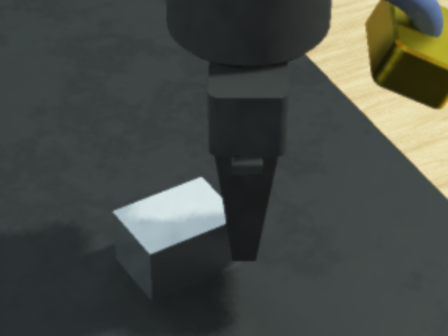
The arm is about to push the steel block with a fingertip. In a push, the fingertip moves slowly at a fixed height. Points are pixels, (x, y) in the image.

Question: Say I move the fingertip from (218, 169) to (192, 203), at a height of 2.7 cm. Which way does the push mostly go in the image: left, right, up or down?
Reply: down

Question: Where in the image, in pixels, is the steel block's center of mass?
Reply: (177, 238)

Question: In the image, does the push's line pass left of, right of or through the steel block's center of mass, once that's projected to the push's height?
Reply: Through it

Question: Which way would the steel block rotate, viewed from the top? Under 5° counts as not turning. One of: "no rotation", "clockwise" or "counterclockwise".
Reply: no rotation
